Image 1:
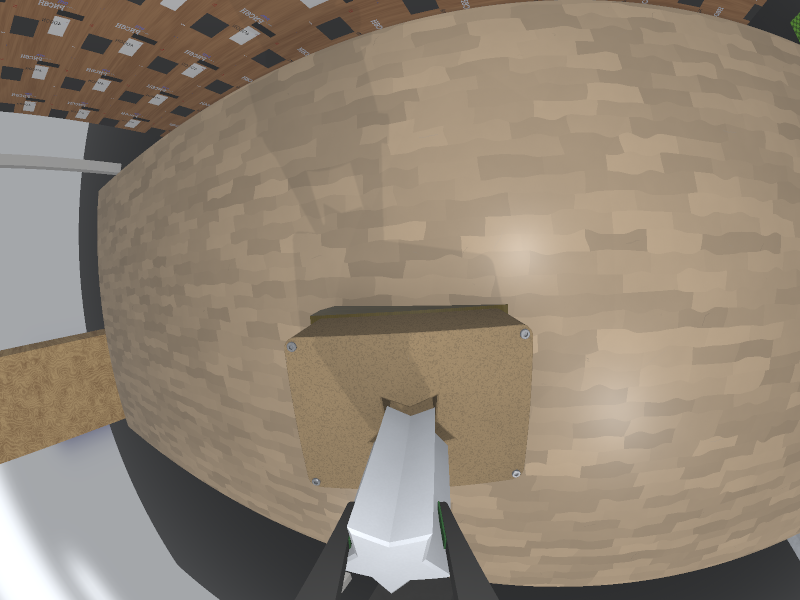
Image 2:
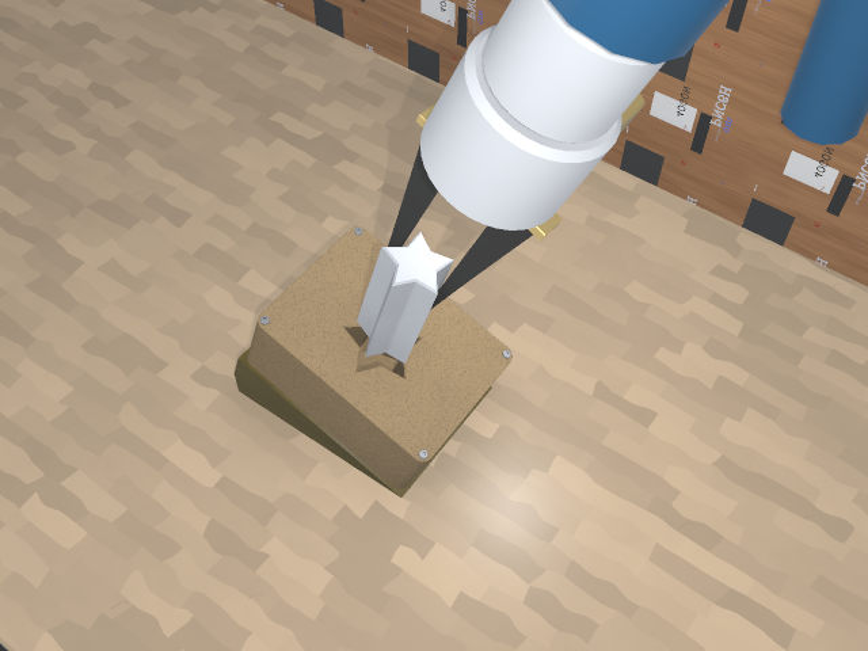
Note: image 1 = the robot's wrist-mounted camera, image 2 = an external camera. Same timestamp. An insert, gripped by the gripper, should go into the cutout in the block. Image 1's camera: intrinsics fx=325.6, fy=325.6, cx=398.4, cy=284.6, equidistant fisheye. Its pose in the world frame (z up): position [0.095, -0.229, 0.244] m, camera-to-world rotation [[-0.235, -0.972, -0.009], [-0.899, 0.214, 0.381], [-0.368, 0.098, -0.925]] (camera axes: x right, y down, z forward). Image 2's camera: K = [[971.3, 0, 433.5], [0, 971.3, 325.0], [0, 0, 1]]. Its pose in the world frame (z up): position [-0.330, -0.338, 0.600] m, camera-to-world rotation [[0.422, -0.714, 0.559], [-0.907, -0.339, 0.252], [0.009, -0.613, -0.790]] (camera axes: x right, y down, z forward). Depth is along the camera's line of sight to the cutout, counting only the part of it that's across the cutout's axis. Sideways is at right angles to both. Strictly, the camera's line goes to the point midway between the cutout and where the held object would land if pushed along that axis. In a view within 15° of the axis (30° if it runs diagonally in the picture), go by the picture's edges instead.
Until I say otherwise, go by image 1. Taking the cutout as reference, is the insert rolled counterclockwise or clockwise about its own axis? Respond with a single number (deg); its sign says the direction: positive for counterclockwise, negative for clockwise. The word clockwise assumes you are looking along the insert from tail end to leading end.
-3

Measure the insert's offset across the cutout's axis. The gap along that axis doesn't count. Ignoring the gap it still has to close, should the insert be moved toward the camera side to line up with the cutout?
No

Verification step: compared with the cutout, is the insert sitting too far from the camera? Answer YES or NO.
NO

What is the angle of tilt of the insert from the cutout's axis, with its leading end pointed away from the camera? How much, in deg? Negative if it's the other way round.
0
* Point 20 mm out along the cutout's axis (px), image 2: (389, 331)
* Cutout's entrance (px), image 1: (411, 430)
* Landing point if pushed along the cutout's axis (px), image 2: (384, 341)
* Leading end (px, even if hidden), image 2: (387, 336)

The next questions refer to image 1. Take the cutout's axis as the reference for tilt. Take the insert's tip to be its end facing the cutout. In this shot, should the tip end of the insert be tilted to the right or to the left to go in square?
It should be tilted to the left.

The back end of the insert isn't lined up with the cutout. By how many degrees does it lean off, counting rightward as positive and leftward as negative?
-3°
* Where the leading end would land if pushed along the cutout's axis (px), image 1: (411, 426)
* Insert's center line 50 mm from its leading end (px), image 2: (402, 299)
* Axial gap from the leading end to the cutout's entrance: 7.9 mm
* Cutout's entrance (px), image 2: (382, 343)
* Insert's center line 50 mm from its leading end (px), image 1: (402, 488)
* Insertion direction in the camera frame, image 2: [-0.27, 0.43, 0.86]
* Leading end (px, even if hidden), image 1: (410, 433)
